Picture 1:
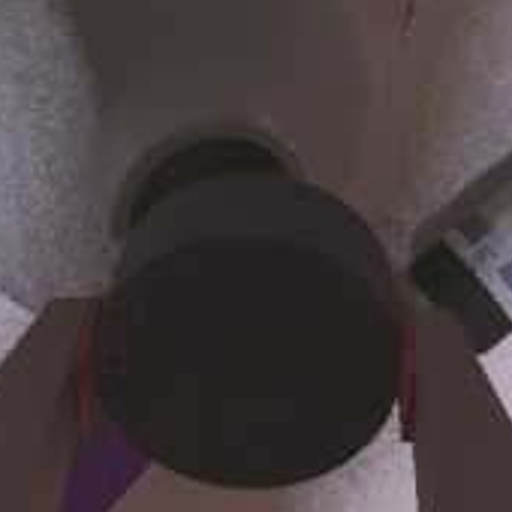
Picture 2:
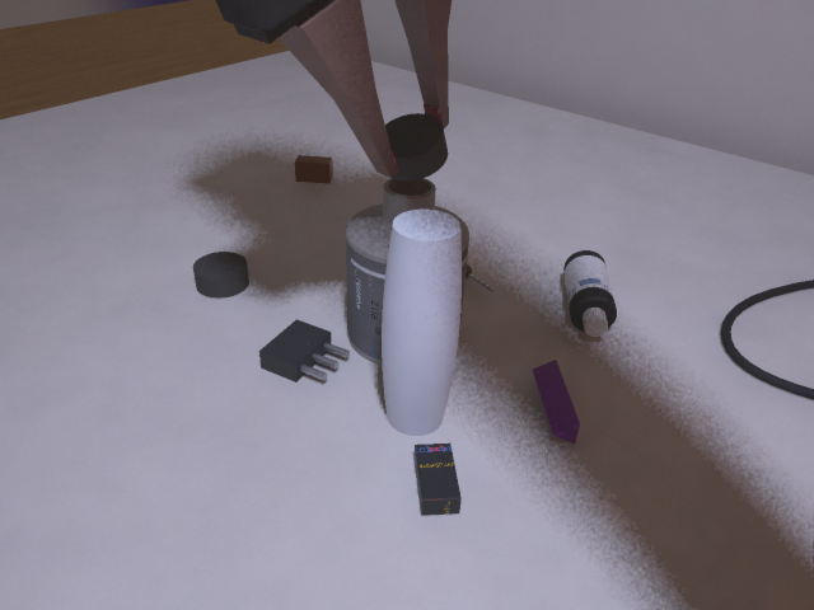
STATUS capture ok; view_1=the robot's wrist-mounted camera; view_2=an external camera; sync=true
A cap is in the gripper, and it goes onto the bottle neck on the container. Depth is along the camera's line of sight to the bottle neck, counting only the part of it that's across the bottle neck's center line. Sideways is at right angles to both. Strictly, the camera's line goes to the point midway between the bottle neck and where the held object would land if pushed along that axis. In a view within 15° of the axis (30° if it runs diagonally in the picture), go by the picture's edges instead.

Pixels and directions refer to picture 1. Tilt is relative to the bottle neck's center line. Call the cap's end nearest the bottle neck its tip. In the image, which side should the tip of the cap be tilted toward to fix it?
Left

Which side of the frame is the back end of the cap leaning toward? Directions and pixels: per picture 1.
Left

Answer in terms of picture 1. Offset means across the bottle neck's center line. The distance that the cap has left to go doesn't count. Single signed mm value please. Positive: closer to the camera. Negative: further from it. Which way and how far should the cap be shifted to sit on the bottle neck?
3

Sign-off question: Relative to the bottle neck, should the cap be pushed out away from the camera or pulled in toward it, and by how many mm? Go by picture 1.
In toward the camera, 3 mm
